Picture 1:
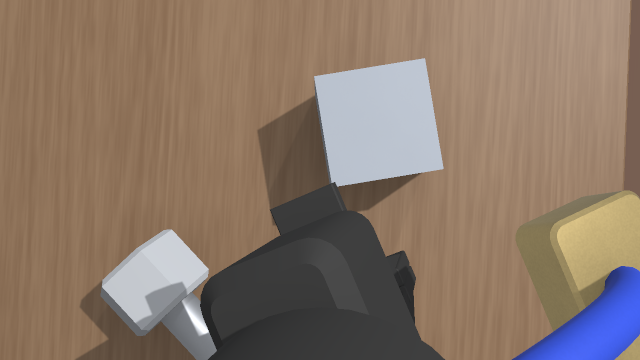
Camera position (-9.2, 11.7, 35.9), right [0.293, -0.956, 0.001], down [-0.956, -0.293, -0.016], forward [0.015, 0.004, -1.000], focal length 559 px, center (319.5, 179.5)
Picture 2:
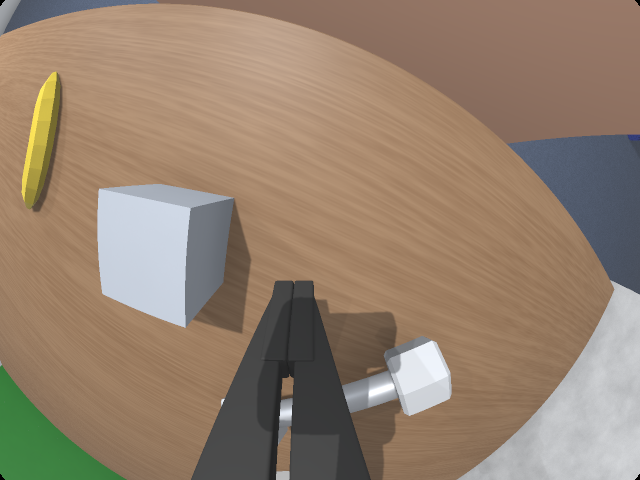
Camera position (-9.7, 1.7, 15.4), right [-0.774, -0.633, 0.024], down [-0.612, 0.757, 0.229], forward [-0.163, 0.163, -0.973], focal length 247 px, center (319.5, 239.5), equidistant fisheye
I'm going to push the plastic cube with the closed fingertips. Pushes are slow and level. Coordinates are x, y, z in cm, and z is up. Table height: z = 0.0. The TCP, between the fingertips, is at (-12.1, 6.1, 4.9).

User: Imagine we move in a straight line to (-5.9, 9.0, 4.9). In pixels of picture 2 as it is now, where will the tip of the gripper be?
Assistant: (166, 256)

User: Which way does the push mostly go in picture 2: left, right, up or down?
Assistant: left

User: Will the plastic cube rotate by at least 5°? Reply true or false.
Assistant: false

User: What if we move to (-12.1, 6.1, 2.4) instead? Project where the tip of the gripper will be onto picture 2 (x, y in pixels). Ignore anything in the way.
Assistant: (298, 272)

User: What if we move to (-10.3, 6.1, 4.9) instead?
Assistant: (265, 268)

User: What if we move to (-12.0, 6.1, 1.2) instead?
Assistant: (298, 264)
